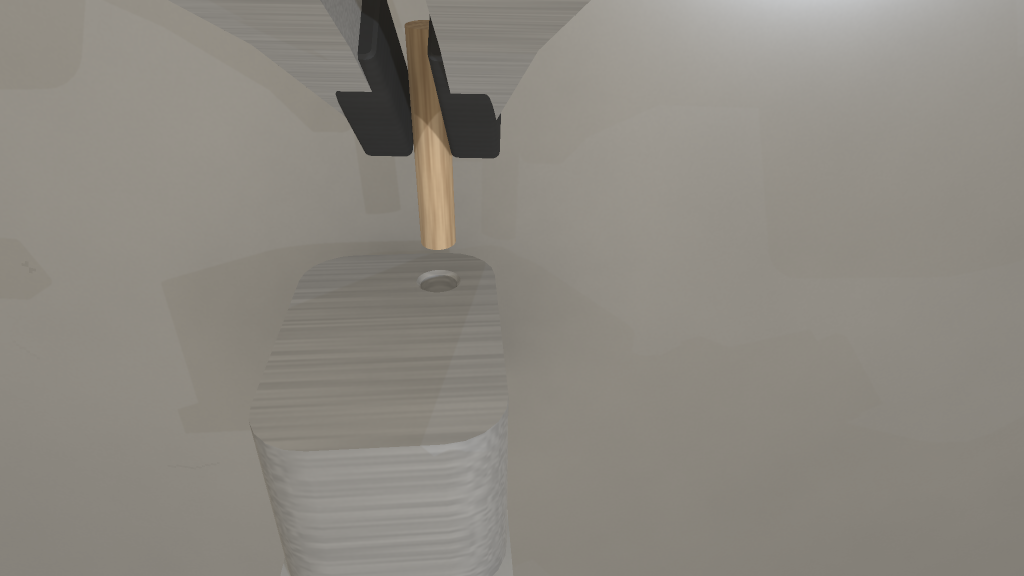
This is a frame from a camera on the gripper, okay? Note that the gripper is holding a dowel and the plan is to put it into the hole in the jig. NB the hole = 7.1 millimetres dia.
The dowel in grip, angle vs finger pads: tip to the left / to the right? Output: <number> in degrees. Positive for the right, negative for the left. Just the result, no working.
0

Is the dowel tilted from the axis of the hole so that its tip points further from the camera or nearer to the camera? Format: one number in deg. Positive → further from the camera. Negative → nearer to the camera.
3

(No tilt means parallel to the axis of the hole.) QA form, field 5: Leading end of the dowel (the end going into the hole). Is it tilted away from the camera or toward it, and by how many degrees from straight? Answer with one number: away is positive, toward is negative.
3°
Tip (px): (438, 241)
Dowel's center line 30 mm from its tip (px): (428, 78)
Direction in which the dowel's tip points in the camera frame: [-0.01, 0.83, 0.56]
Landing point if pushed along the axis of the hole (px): (440, 283)
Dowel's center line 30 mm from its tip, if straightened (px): (429, 76)
